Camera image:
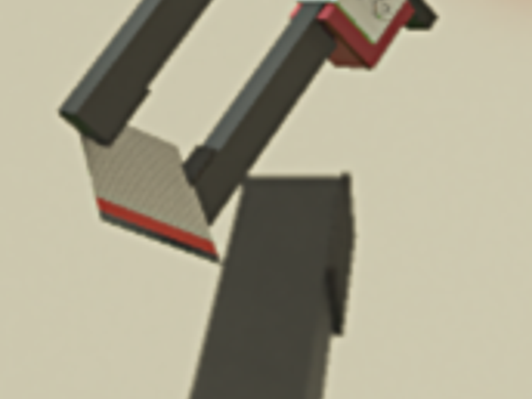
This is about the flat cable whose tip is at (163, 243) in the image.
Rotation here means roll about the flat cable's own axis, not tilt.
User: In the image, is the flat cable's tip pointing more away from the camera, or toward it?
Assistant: Toward
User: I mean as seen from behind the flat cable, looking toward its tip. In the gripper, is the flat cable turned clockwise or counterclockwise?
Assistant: Clockwise
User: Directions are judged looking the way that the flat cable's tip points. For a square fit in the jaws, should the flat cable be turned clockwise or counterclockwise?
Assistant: Counterclockwise
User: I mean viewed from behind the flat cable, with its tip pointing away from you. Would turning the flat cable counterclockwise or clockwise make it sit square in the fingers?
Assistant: Counterclockwise
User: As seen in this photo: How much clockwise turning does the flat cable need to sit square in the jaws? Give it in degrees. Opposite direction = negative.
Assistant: 18
